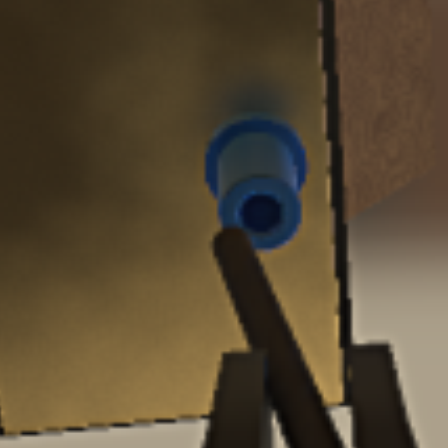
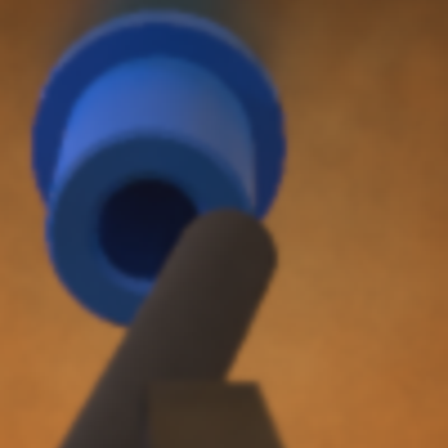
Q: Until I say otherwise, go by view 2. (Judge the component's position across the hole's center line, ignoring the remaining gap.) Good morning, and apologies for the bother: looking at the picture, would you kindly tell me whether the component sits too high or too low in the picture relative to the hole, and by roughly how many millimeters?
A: Too high, by 0.8 mm

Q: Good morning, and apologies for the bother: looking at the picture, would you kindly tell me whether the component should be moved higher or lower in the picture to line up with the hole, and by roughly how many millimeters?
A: Lower, by 0.8 mm

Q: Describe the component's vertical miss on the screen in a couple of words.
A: Too far up

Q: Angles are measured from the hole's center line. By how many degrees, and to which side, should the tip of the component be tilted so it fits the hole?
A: 7° to the left

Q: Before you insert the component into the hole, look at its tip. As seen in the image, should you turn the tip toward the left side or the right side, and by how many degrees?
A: The left side, 7 degrees

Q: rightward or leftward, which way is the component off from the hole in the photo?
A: rightward

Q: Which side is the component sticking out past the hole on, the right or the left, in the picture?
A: right

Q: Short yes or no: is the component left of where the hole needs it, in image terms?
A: No
